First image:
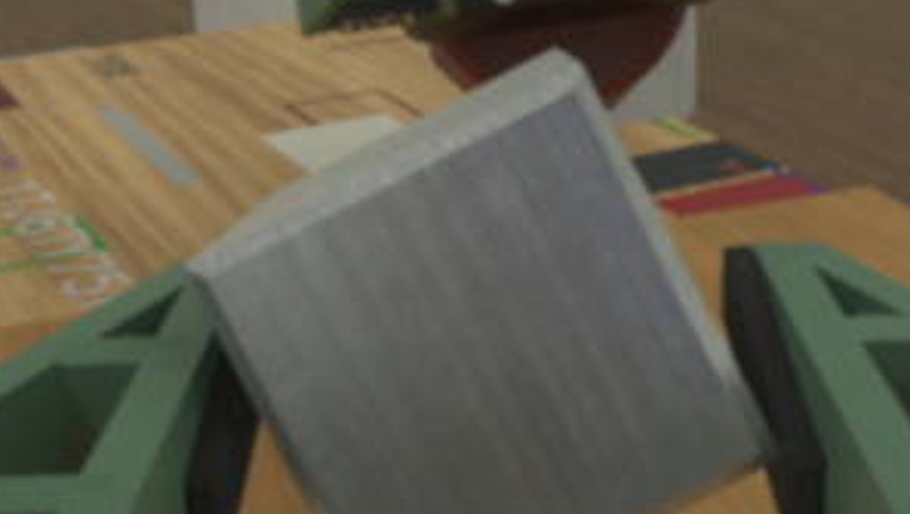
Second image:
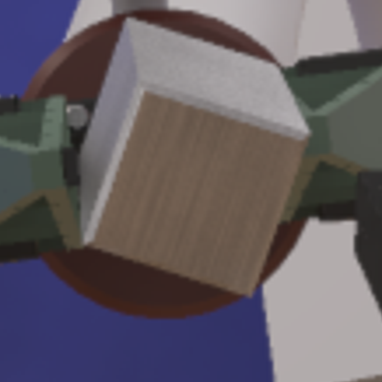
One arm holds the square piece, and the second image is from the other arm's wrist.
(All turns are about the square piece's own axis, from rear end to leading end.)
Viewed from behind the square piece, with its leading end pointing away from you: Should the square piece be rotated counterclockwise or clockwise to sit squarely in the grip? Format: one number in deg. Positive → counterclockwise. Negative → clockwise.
-26
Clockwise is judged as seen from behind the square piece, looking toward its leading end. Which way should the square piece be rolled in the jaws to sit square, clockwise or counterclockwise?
Clockwise
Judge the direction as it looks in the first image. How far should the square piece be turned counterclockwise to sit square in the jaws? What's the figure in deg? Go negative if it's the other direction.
-26
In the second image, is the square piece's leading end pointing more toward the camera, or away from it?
Toward
